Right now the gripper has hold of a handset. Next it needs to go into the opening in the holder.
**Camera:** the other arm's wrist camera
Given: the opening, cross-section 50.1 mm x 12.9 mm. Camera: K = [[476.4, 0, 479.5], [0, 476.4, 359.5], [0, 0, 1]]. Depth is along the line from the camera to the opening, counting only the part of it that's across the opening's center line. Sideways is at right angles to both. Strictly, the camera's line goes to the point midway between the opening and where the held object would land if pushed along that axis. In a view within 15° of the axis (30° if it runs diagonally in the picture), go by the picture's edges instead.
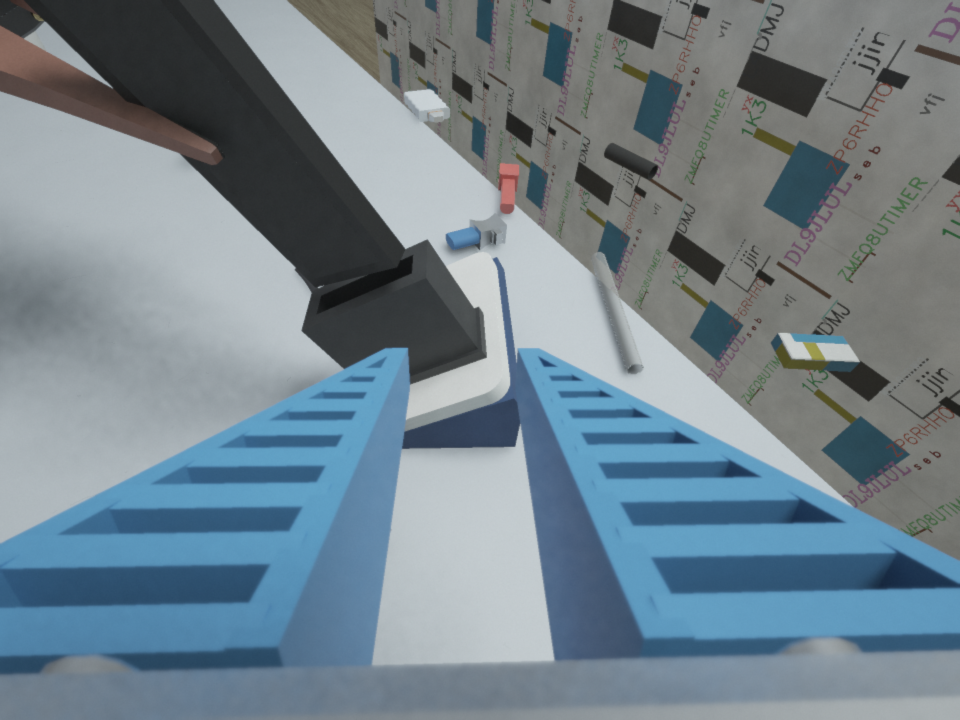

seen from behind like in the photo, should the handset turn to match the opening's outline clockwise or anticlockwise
anticlockwise
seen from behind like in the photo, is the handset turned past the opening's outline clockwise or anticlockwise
clockwise
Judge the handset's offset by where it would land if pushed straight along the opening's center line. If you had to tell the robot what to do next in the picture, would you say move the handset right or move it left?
I'd say move it left.
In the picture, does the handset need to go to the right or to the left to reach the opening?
It needs to go to the left.
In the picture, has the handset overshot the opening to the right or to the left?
It has overshot to the right.
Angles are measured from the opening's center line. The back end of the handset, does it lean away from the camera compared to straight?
Yes
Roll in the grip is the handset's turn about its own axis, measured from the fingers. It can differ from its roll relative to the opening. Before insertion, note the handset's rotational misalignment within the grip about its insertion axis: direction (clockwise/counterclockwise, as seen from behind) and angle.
Counterclockwise, 18.2°
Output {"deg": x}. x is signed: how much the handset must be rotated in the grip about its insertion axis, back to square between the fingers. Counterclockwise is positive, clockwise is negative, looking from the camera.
{"deg": -18.2}
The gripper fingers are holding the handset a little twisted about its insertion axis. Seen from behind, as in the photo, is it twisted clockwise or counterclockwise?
Counterclockwise
